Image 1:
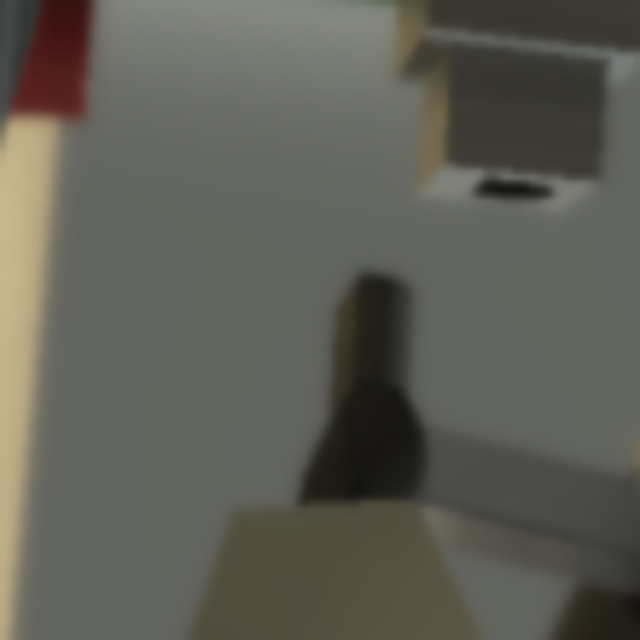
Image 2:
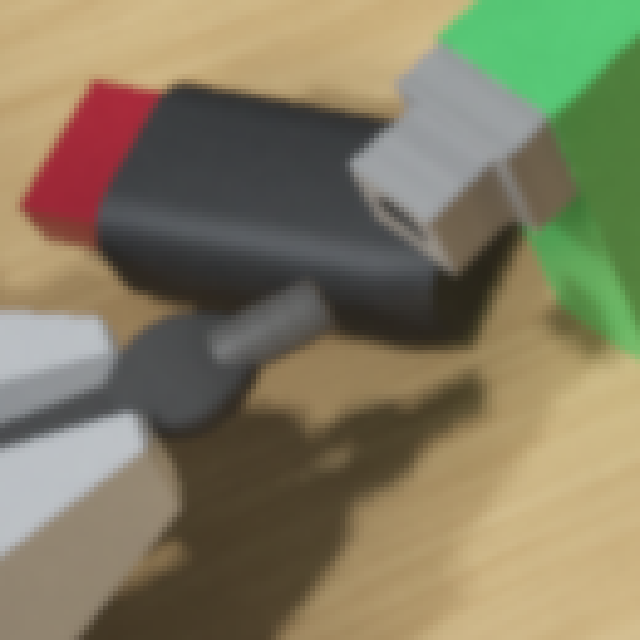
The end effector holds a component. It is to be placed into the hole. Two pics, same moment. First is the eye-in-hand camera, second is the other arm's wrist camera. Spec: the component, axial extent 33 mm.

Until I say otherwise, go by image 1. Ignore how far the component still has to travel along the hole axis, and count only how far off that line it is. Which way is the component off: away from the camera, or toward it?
toward
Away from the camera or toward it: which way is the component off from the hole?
toward
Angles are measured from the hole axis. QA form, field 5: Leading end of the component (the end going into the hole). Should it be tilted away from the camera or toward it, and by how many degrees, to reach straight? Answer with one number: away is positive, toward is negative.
-21.9°
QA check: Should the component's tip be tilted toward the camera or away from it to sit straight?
The tip should be tilted 21.9° toward the camera.
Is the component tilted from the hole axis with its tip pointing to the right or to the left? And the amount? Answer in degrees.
Left, 1.7 deg
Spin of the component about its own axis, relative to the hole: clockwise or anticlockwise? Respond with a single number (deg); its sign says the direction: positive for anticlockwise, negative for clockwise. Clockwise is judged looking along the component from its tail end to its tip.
-8.2
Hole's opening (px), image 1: [506, 189]
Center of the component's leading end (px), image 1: [371, 294]
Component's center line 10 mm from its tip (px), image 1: [363, 437]
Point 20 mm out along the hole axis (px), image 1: [485, 492]
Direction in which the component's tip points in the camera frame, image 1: [0.04, -0.90, 0.44]
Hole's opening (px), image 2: [402, 220]
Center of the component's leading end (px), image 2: [324, 303]
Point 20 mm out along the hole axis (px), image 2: [232, 381]
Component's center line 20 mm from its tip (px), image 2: [114, 411]
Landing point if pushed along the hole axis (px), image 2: [392, 239]
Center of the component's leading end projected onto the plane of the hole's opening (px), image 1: [380, 160]
